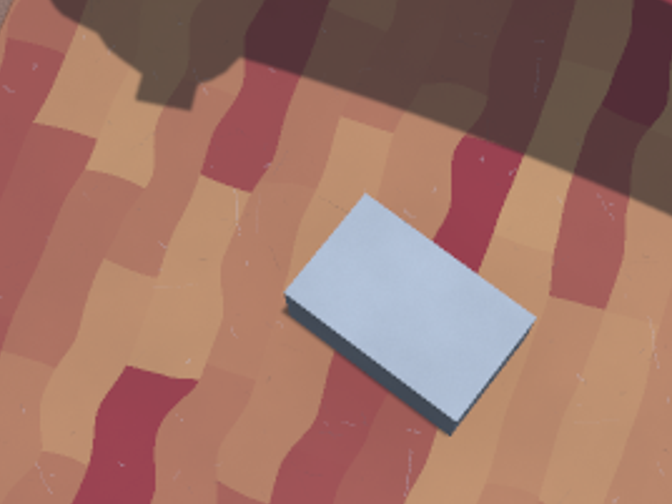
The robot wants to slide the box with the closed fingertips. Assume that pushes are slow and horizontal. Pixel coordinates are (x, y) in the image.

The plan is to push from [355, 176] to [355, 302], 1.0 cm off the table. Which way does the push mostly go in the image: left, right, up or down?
down

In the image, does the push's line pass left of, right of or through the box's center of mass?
Left of it

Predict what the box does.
It slides, and turns counterclockwise by about 20° (seen from above).
